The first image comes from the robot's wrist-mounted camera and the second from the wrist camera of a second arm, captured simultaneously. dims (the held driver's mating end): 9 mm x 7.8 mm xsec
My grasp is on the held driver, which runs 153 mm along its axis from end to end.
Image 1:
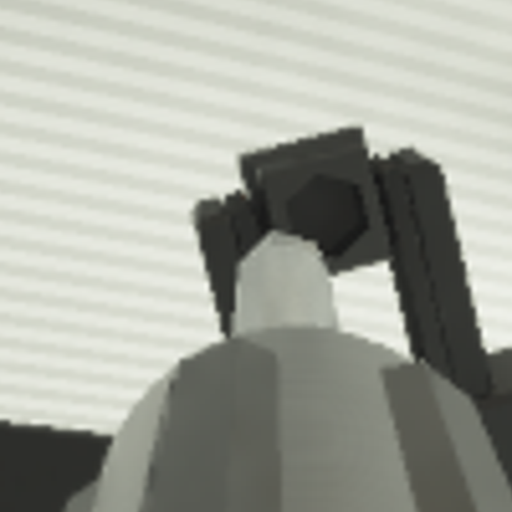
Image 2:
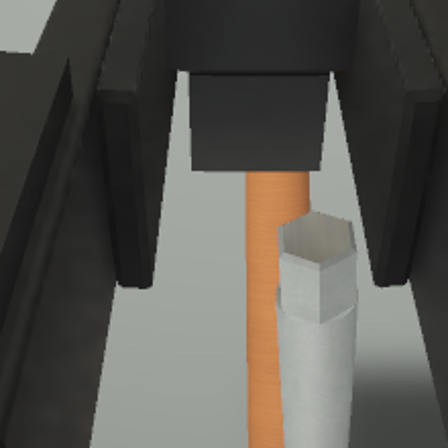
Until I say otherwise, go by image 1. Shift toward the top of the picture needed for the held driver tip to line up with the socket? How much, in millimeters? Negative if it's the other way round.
5.0

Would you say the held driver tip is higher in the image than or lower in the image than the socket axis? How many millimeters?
lower, 5.0 mm

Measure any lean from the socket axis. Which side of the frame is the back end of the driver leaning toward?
Left

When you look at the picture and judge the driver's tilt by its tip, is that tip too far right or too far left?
The tip is too far right.
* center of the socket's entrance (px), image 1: [327, 215]
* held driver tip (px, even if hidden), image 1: [283, 273]
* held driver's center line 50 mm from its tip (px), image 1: [289, 393]
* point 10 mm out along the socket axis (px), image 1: [336, 221]
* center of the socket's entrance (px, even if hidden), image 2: [254, 128]
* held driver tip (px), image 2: [316, 236]
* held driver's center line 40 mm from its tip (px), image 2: [316, 416]
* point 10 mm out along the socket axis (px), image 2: [252, 195]
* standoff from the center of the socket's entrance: 12.9 mm
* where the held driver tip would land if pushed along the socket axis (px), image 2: [326, 152]
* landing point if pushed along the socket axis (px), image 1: [275, 263]

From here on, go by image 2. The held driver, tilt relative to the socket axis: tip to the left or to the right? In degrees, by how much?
left, 5°

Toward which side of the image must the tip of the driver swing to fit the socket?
Right

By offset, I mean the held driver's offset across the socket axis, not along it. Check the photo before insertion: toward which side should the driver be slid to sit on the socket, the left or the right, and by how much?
The left, 6.8 mm

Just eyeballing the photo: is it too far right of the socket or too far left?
It's too far right.
